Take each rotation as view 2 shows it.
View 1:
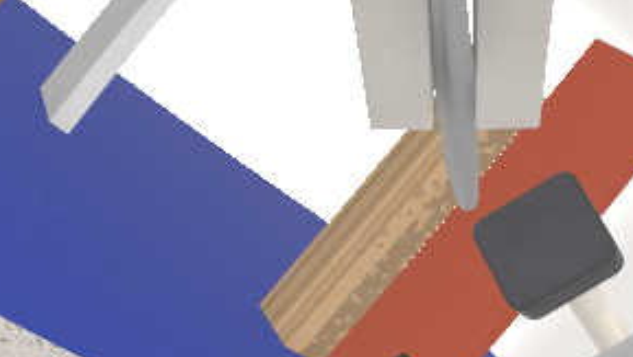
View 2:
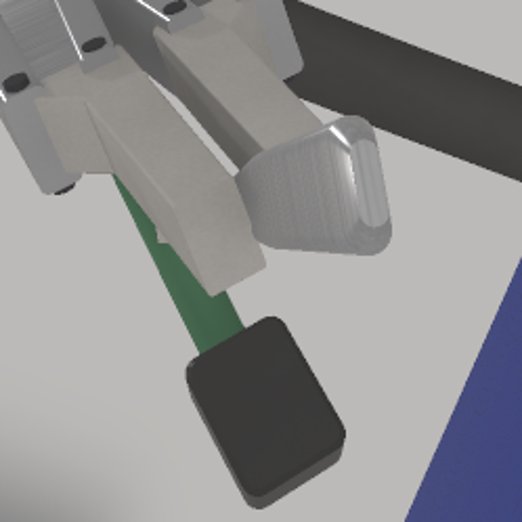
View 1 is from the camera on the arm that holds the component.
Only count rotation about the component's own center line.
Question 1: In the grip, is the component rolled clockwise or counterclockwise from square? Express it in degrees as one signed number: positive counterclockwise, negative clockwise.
-17.0
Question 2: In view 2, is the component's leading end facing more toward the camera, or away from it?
toward
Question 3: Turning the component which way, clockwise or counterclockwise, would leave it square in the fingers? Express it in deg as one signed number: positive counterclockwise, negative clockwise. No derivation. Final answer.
+17.0
